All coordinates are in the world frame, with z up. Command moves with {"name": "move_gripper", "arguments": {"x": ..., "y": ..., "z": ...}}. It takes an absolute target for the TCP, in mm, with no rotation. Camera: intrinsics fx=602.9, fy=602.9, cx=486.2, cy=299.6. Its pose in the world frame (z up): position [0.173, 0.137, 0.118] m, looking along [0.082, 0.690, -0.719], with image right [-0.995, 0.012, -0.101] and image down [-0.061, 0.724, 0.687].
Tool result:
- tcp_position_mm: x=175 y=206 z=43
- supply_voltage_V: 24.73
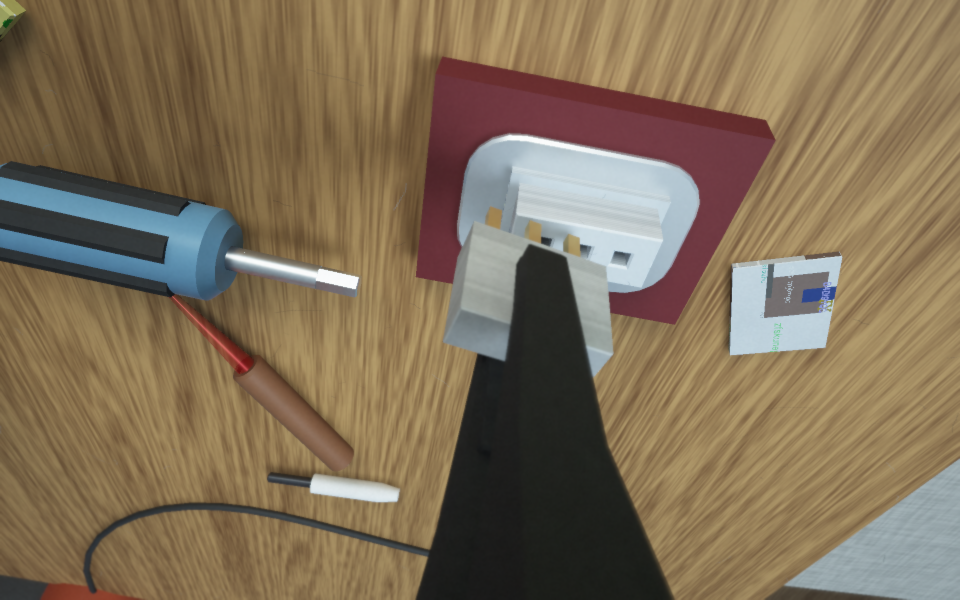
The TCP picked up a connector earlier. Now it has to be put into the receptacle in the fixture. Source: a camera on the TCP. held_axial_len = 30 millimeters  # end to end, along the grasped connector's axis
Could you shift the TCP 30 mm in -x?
{"name": "move_gripper", "arguments": {"x": 145, "y": 206, "z": 43}}

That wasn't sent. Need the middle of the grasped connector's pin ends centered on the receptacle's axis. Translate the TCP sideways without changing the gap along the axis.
{"name": "move_gripper", "arguments": {"x": 165, "y": 213, "z": 43}}
